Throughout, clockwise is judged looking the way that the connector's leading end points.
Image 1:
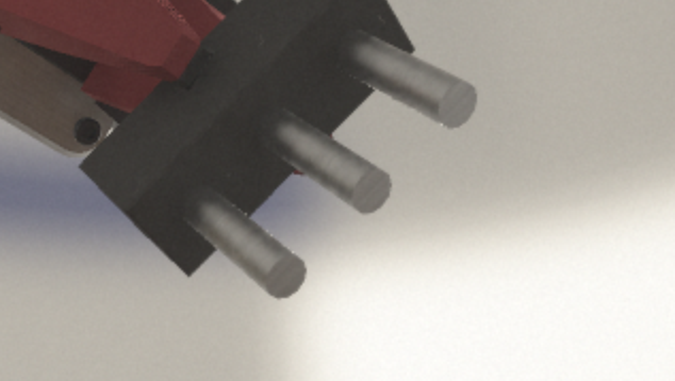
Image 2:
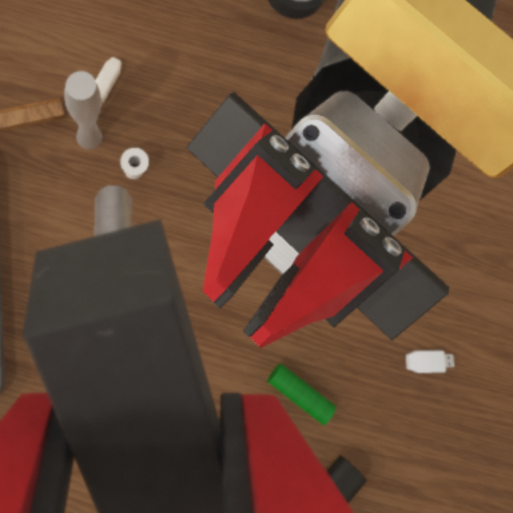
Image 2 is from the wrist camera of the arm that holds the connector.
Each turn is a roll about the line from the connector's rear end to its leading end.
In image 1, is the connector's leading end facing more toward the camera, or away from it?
Toward
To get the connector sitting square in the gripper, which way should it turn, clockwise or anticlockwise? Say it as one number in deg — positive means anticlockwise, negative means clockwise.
-14
